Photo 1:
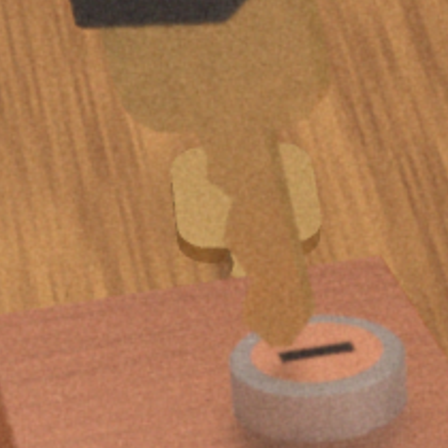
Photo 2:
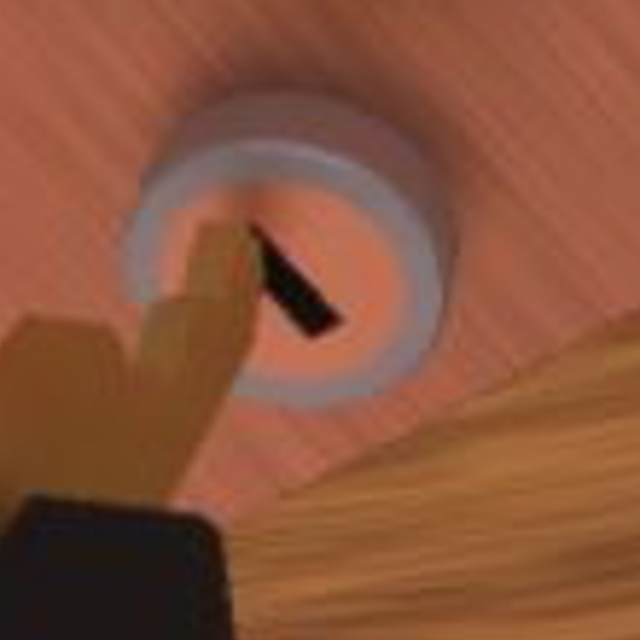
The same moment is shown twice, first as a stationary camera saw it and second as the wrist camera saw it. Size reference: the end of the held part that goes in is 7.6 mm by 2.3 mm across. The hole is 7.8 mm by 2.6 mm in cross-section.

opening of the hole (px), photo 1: (316,352)
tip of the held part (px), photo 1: (284,341)
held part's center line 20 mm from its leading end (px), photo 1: (242,166)
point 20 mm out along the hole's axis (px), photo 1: (305,172)
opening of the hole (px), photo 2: (282,282)
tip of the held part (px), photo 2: (241,257)
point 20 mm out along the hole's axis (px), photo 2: (223,507)
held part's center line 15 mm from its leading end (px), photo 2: (165,388)
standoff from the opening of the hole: 1.7 mm
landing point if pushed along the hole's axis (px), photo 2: (246,240)
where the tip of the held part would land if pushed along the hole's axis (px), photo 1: (285,356)

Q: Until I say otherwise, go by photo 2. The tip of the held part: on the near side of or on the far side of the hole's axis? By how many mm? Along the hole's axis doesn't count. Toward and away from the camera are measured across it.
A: 2.1 mm to the near side

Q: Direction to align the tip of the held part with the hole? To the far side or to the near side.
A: far side

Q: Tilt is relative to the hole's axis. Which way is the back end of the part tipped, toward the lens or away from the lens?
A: Toward the lens

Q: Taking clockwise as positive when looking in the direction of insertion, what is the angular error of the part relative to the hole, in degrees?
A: 34°
